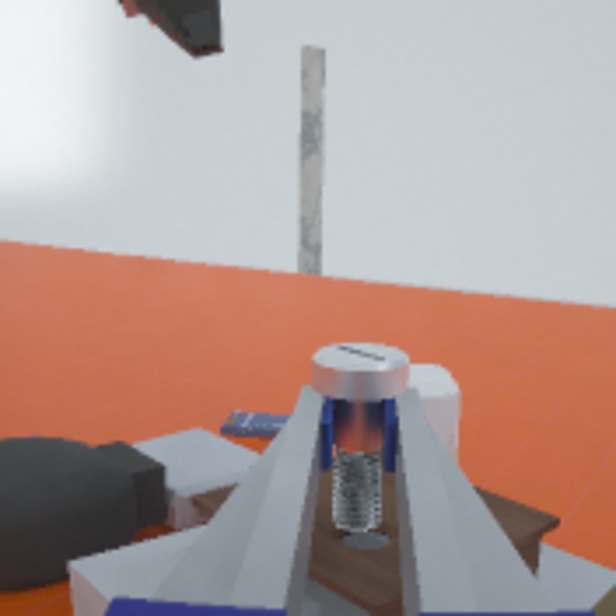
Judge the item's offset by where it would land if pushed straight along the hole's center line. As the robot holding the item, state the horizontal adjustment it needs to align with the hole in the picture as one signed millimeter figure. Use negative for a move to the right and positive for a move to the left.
-2.1 mm

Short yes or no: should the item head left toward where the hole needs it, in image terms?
No
